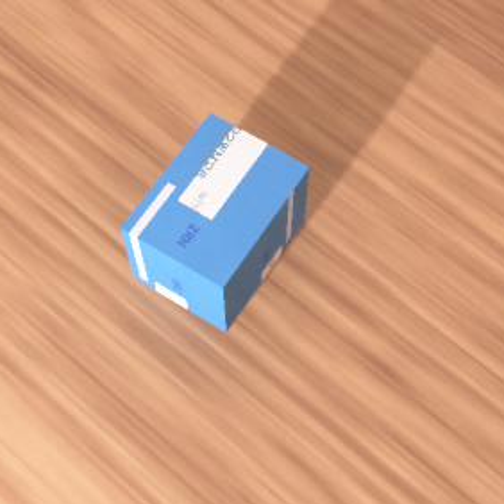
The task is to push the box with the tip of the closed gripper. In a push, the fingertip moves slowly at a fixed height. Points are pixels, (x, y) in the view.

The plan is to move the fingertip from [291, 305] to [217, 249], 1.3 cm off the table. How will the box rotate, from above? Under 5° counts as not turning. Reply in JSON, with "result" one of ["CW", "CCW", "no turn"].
{"result": "CW"}
